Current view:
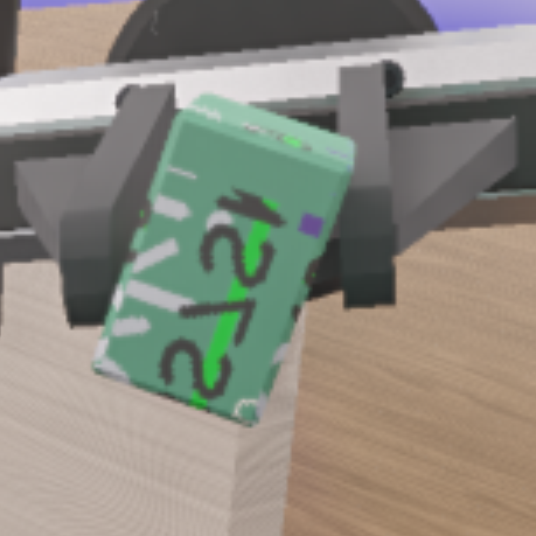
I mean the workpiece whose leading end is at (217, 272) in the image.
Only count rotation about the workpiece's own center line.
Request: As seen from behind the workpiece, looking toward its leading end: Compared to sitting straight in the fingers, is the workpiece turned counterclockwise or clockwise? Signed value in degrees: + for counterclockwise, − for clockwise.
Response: +23
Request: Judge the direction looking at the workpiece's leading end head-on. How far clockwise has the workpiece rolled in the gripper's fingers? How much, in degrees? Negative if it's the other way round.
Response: +23
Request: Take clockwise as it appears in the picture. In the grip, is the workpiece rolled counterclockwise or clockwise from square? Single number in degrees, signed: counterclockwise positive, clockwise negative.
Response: -23
